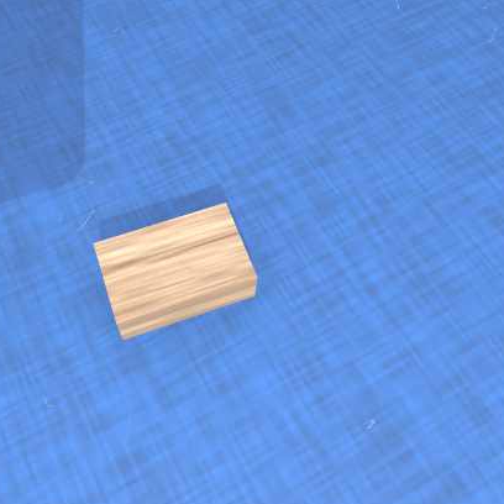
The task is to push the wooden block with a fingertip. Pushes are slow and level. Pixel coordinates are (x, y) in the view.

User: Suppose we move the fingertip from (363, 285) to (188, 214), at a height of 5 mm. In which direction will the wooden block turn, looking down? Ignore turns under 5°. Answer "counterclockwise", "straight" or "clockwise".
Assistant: counterclockwise
